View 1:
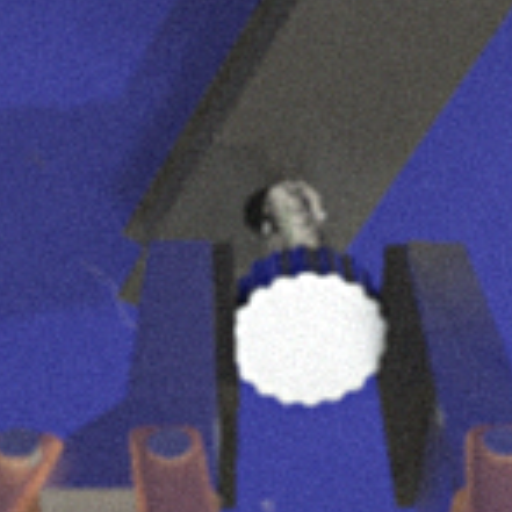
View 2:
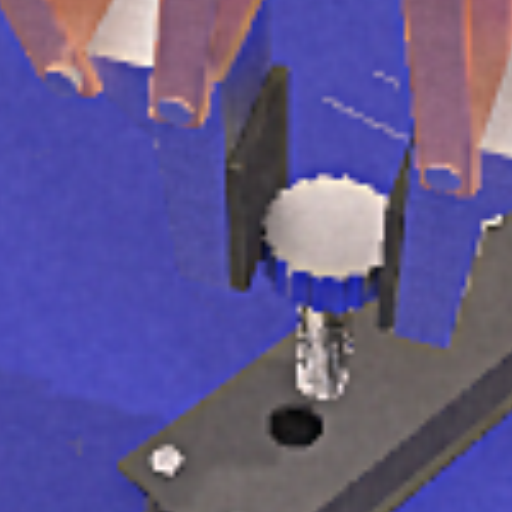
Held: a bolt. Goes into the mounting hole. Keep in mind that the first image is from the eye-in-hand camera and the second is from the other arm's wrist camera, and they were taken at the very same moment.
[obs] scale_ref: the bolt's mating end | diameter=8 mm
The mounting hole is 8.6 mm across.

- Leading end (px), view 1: [292, 204]
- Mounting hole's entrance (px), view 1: [271, 212]
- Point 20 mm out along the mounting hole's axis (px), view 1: [279, 284]
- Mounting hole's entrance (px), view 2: [295, 425]
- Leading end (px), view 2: [321, 379]
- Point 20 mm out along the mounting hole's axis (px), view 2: [299, 347]
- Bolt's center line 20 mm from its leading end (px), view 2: [327, 296]
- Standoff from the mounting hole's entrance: 6.5 mm
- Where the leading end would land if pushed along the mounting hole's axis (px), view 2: [320, 404]
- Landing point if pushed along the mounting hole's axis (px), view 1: [289, 182]
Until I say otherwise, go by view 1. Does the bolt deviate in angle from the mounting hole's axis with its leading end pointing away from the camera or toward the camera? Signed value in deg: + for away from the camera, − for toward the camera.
1
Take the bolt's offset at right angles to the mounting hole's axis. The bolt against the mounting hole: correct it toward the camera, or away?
away
